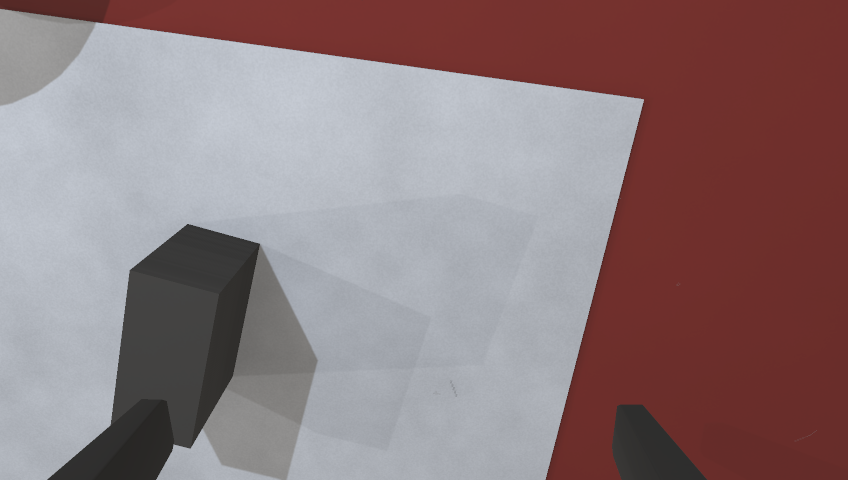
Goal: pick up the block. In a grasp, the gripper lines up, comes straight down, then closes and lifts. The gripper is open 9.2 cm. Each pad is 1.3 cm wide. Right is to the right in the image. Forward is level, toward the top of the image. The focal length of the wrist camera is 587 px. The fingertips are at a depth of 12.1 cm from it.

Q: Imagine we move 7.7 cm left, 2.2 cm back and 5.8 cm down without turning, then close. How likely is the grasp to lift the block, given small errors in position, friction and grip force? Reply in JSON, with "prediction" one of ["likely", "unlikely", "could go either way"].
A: {"prediction": "likely"}

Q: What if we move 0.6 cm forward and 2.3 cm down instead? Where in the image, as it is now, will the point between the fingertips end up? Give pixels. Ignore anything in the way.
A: (397, 343)
